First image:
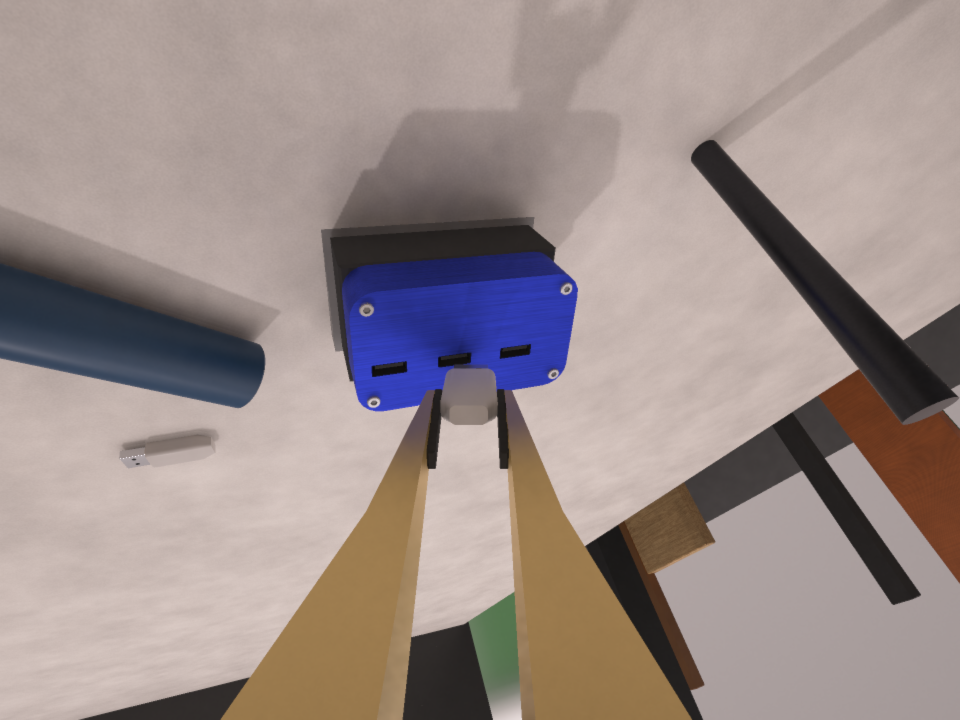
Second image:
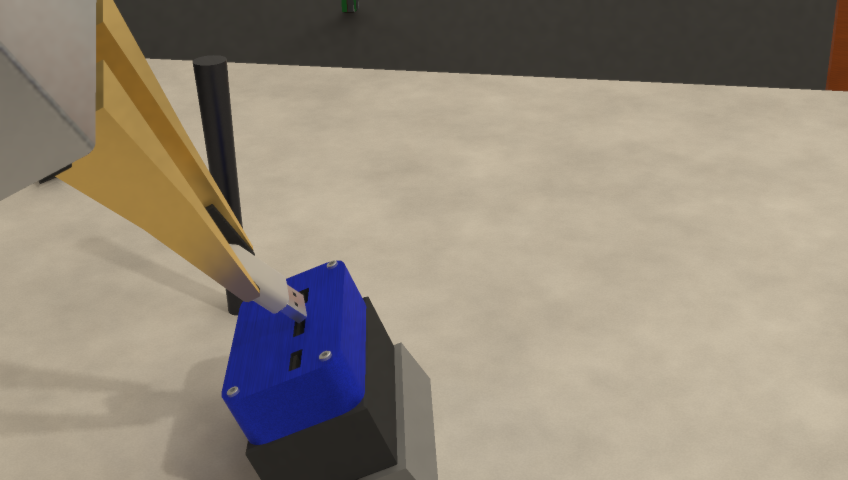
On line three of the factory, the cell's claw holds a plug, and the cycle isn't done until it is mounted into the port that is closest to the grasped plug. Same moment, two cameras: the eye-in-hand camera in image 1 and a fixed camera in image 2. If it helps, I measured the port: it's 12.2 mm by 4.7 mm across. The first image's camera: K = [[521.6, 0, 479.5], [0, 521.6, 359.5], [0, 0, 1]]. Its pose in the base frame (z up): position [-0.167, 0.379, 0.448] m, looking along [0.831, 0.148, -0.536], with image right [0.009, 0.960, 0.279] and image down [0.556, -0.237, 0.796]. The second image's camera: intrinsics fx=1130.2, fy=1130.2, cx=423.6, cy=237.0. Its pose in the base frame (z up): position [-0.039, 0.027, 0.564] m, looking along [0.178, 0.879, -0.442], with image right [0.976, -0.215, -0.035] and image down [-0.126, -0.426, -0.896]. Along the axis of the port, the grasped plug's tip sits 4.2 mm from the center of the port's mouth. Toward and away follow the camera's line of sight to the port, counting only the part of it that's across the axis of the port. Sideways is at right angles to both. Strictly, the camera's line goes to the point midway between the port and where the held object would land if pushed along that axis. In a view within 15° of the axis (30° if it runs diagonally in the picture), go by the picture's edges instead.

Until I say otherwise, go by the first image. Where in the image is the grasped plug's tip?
x=471, y=370
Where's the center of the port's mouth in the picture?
x=454, y=359
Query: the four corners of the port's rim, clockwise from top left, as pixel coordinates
x=438, y=356, x=471, y=352, x=470, y=363, x=438, y=367
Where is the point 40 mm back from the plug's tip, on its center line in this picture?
x=468, y=411
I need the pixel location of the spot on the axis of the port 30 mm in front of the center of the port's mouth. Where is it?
x=481, y=411
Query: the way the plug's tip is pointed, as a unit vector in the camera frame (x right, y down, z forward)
[0.00, -0.27, 0.96]
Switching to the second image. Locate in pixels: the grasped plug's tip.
x=301, y=309
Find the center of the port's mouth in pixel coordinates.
x=299, y=327
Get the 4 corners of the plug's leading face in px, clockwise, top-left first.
x=295, y=301, x=303, y=295, x=307, y=317, x=299, y=324
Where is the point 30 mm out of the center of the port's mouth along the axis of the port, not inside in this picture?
x=263, y=262
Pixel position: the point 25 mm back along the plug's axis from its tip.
x=254, y=278
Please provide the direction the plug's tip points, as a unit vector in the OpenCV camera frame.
[0.61, 0.49, 0.62]
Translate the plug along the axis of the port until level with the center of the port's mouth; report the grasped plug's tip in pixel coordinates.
x=306, y=318
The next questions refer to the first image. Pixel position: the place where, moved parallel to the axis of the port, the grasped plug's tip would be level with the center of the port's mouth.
x=467, y=363
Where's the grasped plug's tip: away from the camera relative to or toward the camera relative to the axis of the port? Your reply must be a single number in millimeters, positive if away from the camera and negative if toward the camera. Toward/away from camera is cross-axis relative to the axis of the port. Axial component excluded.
4.3
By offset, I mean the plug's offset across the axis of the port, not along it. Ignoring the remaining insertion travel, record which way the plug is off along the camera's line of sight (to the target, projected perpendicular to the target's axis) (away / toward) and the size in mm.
Away, 4.3 mm
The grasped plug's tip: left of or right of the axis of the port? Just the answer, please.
right
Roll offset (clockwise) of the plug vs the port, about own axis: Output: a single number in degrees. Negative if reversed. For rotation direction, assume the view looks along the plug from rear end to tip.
0
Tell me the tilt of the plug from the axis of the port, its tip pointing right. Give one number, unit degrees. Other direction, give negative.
9
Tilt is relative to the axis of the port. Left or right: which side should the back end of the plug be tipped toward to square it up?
Right
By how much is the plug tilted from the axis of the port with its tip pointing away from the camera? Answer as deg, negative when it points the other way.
24
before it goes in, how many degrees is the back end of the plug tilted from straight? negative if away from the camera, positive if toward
+24°
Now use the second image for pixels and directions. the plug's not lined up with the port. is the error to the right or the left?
to the right
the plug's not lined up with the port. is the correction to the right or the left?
to the left
